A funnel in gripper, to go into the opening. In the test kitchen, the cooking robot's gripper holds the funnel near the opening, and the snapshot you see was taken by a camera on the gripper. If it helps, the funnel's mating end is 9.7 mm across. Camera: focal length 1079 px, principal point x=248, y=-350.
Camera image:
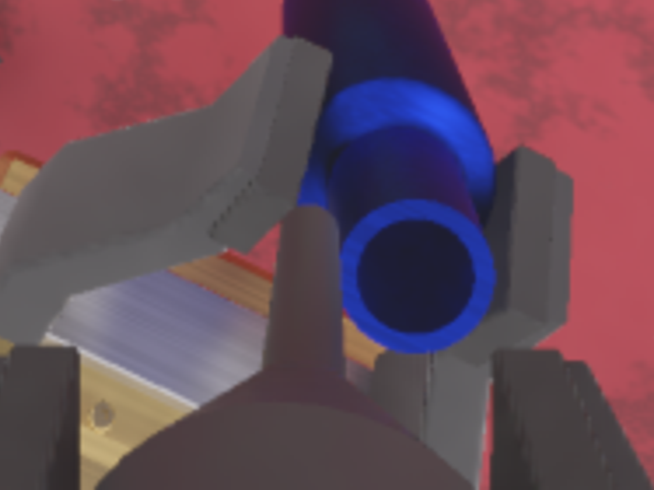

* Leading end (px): x=309, y=231
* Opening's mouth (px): x=415, y=276
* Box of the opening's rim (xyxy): [356, 218, 474, 334]
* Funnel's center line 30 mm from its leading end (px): x=301, y=412
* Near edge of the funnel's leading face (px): x=304, y=204
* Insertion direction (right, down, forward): [0.01, -0.03, 1.00]
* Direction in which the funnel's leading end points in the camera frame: [0.08, -0.10, 0.99]
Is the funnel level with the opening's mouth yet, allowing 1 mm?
Yes
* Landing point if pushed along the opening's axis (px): x=309, y=229
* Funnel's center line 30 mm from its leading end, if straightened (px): x=322, y=394
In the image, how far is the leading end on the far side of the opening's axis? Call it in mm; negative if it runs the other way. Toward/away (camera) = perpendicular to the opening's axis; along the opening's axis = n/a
-9
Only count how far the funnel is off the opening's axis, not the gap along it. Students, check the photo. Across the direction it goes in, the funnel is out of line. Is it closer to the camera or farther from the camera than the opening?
Closer
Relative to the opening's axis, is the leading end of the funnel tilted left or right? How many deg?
Right, 4.7 degrees
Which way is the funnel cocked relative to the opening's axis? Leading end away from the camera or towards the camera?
Towards
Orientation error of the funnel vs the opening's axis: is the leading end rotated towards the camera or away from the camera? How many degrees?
Towards, 3.4 degrees
